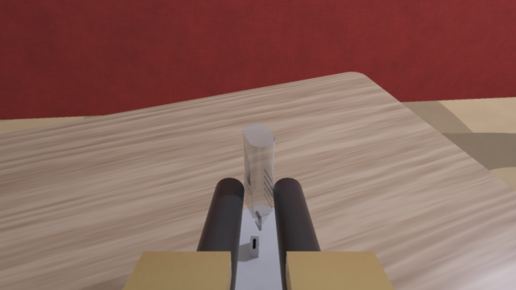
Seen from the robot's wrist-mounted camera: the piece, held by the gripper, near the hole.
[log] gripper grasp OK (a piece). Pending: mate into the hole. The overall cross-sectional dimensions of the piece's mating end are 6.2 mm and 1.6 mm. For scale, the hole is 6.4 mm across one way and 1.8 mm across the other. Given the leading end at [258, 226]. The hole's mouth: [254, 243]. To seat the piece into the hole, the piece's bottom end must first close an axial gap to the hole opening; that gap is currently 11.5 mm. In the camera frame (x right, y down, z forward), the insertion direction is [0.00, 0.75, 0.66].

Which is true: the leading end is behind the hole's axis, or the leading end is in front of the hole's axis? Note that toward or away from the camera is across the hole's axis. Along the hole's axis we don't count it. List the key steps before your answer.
Leading end at [258, 226], hole at [254, 243]
Gap along the axis ≈ 11.5 mm
Pushed straight in, it lands at [258, 237]
Its miss has a component of 5.7 px away from the viewer
Scale that way ≈ 1.63 px/mm
Offset = 5.7 / 1.63 = 3.5 mm
Answer: behind

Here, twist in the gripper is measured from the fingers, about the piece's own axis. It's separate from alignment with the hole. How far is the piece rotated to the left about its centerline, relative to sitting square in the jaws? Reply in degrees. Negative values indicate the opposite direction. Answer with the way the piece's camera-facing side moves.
-23

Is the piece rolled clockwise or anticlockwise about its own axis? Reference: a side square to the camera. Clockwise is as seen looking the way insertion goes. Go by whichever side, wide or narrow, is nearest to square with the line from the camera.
anticlockwise

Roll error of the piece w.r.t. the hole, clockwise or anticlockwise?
anticlockwise

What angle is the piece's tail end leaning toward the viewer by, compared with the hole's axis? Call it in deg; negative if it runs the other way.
0

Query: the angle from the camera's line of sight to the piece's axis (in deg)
33°

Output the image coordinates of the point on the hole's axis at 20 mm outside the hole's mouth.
[253, 222]

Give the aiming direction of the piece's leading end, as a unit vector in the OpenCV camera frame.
[0.00, 0.75, 0.66]
